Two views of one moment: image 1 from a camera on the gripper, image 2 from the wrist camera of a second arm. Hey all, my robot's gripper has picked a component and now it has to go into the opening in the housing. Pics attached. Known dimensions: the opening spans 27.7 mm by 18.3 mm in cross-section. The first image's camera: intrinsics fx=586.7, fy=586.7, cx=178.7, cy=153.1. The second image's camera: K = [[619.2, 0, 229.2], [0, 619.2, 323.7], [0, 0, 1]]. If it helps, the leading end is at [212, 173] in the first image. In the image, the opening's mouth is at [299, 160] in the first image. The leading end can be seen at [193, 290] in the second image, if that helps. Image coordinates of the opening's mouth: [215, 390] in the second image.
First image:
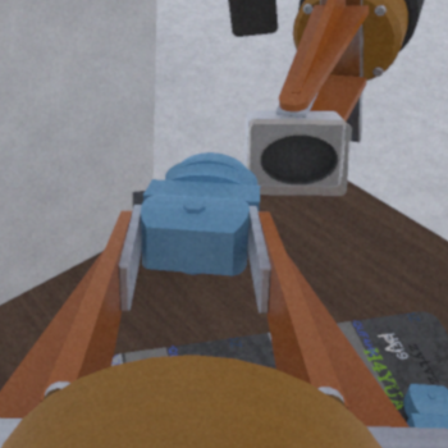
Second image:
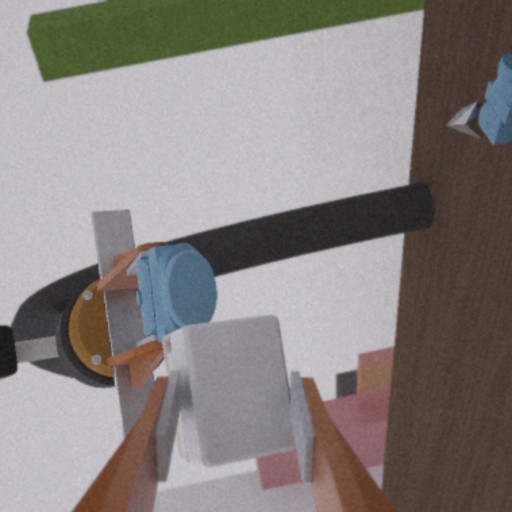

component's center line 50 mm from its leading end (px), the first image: [194, 235]
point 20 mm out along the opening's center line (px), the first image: [308, 177]
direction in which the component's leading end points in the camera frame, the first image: [0.16, -0.32, 0.94]
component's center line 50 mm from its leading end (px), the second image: [160, 295]
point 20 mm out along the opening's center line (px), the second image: [196, 392]
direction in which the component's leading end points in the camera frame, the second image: [0.32, 0.01, -0.95]
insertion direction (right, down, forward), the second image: [0.34, -0.12, -0.93]
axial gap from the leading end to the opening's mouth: 11.6 mm
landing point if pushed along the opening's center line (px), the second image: [204, 283]
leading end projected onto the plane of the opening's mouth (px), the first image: [212, 163]

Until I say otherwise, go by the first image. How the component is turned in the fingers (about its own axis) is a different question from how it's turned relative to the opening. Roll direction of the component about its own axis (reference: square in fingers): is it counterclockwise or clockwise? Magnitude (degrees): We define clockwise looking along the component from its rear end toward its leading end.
0°
